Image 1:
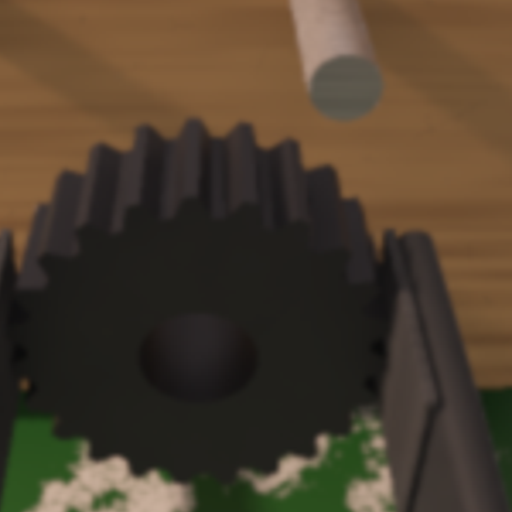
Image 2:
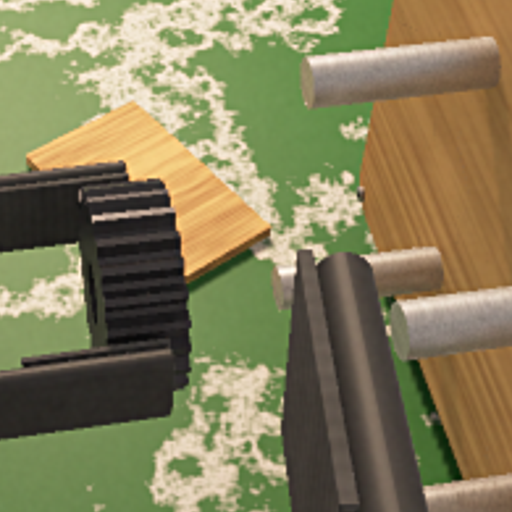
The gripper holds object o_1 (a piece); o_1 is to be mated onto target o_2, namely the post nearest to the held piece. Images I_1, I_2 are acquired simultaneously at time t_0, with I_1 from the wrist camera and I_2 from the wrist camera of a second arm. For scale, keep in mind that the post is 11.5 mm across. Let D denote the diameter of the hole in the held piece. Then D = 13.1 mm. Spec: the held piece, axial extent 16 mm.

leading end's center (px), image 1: (200,271)
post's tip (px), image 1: (346,88)
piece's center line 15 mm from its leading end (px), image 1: (198,355)
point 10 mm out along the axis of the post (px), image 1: (354,120)
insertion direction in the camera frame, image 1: [0.00, -0.61, 0.79]
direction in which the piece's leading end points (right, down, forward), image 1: [0.02, -0.61, 0.79]
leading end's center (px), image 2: (171,283)
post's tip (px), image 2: (399,331)
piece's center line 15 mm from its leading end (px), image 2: (96,292)
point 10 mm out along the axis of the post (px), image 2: (348,338)
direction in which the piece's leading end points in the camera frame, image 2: [0.99, -0.12, 0.11]
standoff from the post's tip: 40 mm
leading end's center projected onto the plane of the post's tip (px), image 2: (364,259)
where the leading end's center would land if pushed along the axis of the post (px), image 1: (201,111)
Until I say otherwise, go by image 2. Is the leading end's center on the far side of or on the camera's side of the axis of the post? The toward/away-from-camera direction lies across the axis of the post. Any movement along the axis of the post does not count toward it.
far side
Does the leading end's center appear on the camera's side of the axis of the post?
no
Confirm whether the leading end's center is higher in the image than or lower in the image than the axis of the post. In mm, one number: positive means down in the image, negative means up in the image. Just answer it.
-15
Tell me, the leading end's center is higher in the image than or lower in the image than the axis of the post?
higher
